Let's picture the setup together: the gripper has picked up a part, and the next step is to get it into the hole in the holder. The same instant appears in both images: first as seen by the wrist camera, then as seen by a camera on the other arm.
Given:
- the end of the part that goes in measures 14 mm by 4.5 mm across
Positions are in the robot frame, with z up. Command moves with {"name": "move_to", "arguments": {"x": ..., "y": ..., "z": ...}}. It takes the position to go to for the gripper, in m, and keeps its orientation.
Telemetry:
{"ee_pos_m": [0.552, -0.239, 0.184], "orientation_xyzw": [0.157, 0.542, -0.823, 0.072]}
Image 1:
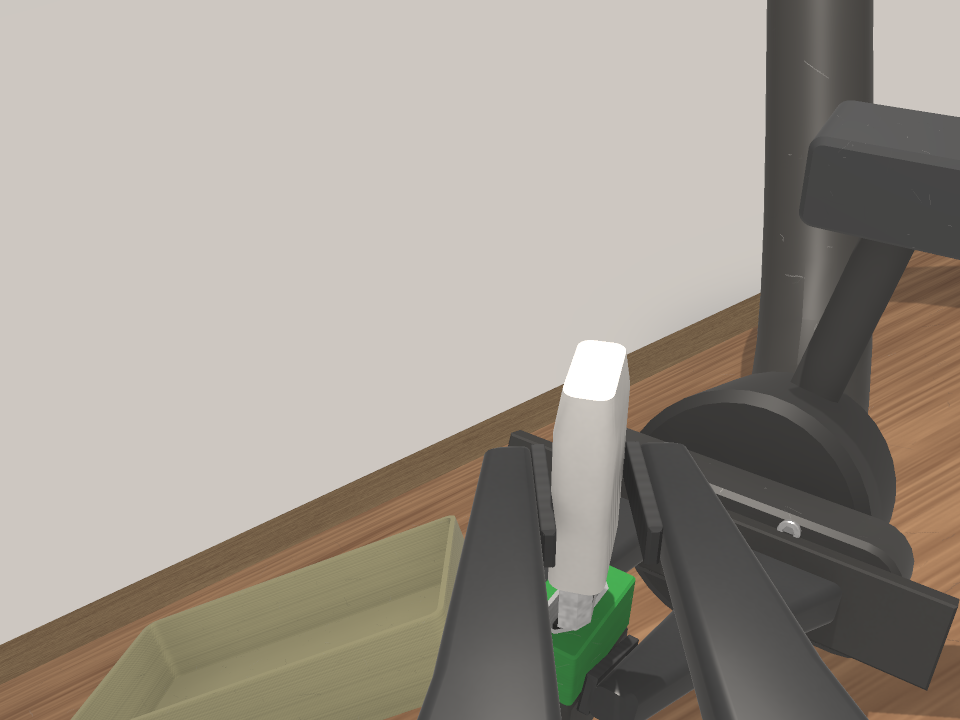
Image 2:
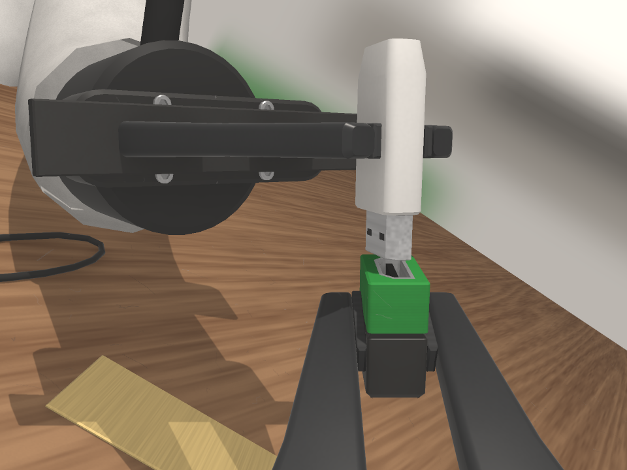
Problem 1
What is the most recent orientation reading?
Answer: [0.157, 0.542, -0.823, 0.072]

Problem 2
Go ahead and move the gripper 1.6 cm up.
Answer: {"name": "move_to", "arguments": {"x": 0.552, "y": -0.239, "z": 0.200}}
